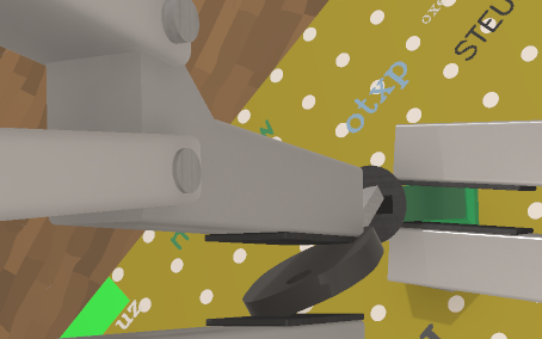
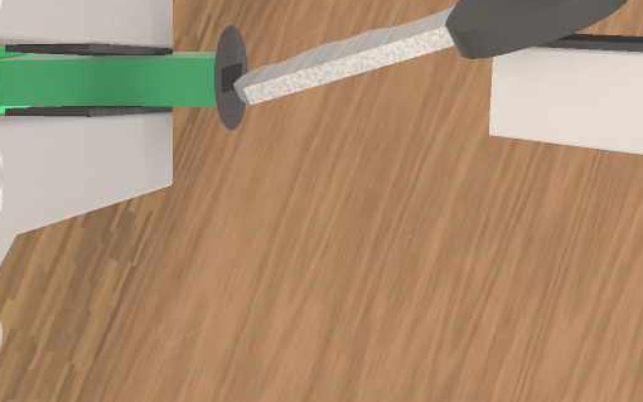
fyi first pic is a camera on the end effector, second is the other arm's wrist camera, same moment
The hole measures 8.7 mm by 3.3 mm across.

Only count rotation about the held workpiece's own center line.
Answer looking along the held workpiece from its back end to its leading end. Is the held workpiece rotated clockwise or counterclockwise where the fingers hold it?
counterclockwise
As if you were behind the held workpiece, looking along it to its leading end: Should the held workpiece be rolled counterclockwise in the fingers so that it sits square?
no
